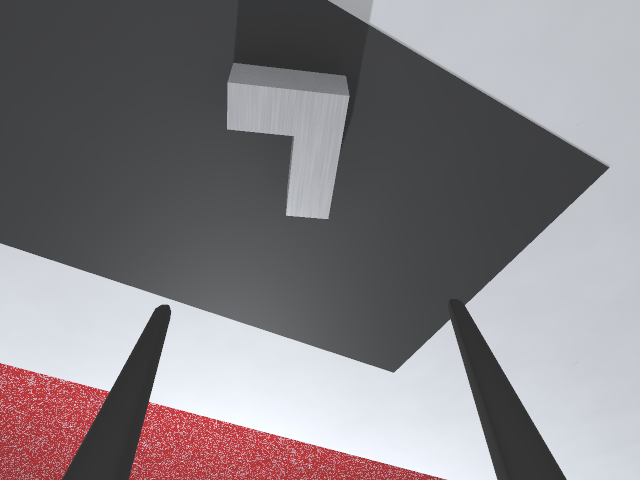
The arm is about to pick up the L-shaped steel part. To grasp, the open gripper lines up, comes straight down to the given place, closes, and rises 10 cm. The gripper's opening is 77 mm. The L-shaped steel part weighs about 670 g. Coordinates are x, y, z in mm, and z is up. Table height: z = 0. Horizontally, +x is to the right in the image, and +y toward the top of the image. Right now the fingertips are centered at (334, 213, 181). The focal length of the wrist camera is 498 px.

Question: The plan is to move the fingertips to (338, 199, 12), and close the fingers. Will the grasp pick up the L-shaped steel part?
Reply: No.

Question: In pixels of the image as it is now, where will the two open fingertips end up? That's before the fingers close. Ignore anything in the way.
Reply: (245, 100) and (383, 99)

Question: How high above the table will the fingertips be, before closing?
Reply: 12 mm
